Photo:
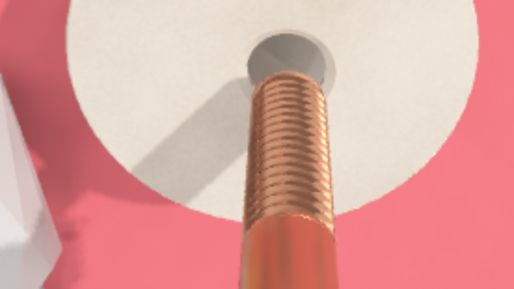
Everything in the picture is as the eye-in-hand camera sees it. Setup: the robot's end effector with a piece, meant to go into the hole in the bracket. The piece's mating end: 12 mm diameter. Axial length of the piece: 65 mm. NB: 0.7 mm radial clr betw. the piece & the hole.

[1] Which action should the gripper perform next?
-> It's lined up and straight, so push it straight in.

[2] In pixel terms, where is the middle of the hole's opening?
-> x=286, y=73

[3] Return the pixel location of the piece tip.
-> x=288, y=102

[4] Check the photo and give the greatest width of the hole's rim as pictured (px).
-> 80 px

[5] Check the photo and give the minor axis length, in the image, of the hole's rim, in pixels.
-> 70 px

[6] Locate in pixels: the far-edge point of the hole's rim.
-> x=286, y=107

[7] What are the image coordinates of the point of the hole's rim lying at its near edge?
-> x=286, y=37

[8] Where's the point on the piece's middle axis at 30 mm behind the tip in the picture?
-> x=288, y=235

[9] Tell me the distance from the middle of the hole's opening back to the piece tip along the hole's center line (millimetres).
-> 9.7 mm

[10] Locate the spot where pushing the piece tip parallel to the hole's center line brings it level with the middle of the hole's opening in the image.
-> x=288, y=70

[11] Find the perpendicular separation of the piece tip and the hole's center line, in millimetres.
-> 0.6 mm
